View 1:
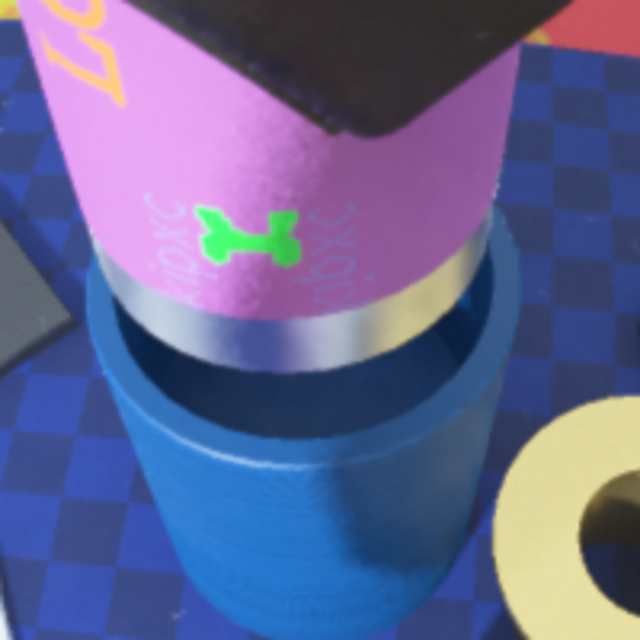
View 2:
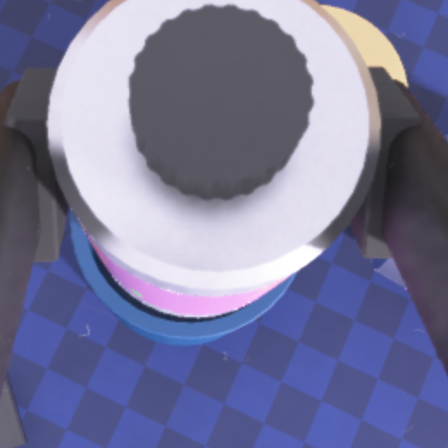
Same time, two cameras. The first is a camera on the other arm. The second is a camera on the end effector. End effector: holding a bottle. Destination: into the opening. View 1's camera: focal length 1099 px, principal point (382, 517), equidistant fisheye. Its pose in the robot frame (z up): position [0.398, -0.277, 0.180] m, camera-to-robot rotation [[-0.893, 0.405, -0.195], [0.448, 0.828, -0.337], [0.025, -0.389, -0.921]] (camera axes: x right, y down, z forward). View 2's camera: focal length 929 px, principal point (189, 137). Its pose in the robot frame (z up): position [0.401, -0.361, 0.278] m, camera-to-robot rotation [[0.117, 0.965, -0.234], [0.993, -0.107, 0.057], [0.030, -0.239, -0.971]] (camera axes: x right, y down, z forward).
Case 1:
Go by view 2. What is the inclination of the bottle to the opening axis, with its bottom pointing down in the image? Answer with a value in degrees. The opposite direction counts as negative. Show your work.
Bottom at (195, 212)
50 mm back along its center line: (206, 162)
If it were straight, that would be at (207, 161)
The difference has a component of 0.9 px down in the image
At about 6.09 px/mm, that's 0.9 / 6.09 = 0.1 mm
Its upper end leans asin(0.1 / 50) = 0° that way
So: 0

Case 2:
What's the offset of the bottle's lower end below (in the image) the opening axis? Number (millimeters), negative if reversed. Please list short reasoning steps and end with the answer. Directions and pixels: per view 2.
Bottom at (195, 212), opening at (189, 216)
Gap along the axis ≈ 12.6 mm
Pushed straight in, it lands at (193, 221)
Its miss has a component of 4.4 px down in the image
Scale that way ≈ 4.39 px/mm
Offset = 4.4 / 4.39 = 1.0 mm
So: 1.0

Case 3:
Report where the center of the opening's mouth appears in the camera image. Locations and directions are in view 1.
(302, 269)

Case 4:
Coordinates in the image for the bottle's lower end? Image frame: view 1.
(292, 213)

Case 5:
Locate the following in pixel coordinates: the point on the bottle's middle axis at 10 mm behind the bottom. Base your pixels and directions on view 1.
(287, 154)

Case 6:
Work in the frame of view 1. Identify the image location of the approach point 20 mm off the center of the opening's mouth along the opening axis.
(295, 162)

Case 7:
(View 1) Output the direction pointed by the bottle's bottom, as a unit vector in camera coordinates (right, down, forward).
[-0.02, 0.39, 0.92]

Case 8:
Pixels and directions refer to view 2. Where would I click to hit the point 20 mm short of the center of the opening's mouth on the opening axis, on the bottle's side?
(192, 201)

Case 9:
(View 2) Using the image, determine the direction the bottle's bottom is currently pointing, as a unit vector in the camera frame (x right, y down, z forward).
[-0.03, 0.24, 0.97]

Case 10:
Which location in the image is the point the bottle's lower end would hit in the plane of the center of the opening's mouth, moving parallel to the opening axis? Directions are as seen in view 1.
(296, 277)
